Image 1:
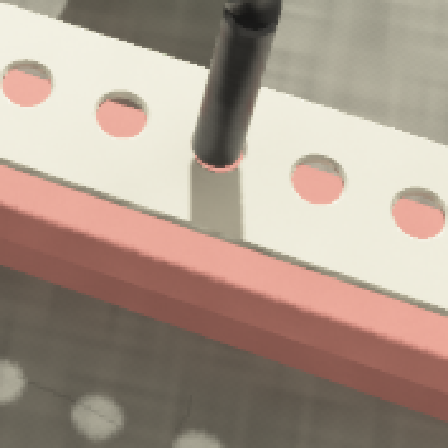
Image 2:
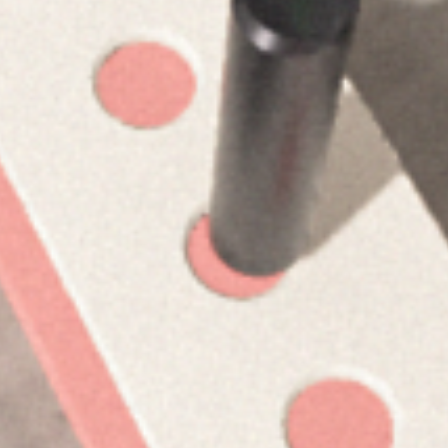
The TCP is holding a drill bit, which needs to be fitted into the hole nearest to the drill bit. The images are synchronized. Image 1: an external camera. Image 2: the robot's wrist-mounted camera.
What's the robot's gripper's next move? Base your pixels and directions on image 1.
Move the drill bit 1 mm farther from the camera. Then push it straight in.
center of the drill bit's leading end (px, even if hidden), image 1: (216, 147)
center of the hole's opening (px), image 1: (219, 147)
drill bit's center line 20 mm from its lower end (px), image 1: (232, 88)
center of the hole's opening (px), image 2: (241, 244)
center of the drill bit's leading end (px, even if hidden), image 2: (257, 233)
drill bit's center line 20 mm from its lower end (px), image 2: (272, 137)
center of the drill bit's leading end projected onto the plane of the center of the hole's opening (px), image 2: (256, 240)
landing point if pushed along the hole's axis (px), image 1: (215, 153)
